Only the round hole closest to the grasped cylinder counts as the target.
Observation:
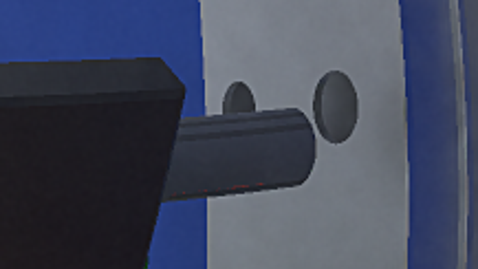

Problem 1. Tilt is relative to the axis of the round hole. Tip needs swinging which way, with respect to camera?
Away from the camera.
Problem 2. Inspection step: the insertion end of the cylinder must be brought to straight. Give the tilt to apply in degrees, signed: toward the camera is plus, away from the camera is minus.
-5°
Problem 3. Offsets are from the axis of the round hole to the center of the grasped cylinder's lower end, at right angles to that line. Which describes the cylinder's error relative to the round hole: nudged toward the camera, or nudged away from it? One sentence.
It's nudged toward the camera.
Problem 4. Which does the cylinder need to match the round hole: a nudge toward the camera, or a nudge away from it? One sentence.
It needs a nudge away from the camera.
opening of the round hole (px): (334, 107)
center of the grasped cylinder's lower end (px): (298, 146)
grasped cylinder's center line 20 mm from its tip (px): (199, 157)
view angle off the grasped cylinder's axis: 57°
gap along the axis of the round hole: 18 mm
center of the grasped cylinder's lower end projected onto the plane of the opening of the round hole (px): (369, 135)
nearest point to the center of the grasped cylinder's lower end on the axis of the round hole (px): (265, 115)
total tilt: 5°
